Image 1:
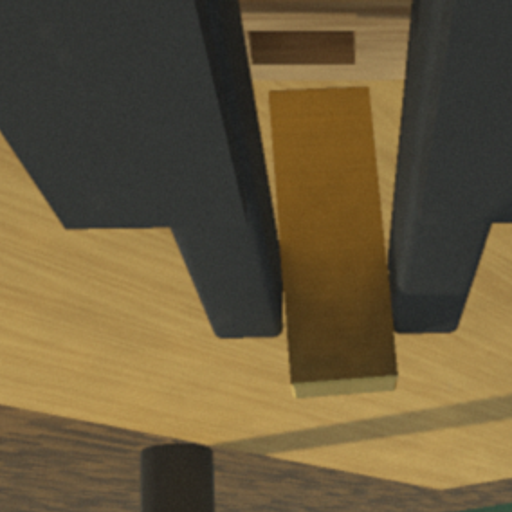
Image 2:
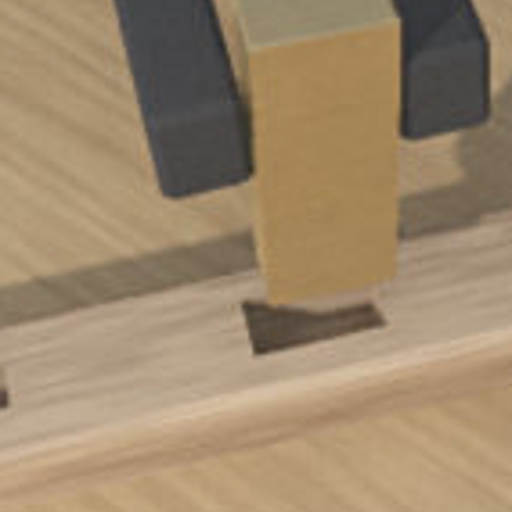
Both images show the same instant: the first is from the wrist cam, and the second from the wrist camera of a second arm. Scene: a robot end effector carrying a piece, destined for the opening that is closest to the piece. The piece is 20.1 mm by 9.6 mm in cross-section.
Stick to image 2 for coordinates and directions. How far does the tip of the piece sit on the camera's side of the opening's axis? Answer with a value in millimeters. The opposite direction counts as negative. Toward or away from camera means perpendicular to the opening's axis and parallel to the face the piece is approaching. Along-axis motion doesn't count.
-0.1
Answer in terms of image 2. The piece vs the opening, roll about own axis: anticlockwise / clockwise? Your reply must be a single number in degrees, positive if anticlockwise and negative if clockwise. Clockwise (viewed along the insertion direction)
1
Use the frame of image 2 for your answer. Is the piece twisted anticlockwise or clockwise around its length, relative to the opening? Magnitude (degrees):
anticlockwise, 1 degree
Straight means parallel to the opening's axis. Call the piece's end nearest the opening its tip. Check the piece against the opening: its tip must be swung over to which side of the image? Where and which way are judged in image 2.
Right
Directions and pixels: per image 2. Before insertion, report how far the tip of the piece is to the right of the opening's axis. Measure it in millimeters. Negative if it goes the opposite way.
2.9
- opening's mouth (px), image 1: (303, 48)
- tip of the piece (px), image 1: (319, 100)
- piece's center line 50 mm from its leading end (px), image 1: (339, 331)
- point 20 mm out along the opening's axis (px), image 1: (307, 135)
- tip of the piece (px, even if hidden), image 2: (326, 270)
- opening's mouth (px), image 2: (313, 312)
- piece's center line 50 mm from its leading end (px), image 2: (318, 64)
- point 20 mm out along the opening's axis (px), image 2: (304, 243)
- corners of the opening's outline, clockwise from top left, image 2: (240, 300), (370, 269), (387, 325), (254, 357)
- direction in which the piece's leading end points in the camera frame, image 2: [-0.02, 0.62, 0.79]
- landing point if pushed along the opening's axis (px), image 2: (330, 310)
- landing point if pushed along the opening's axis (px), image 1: (316, 49)
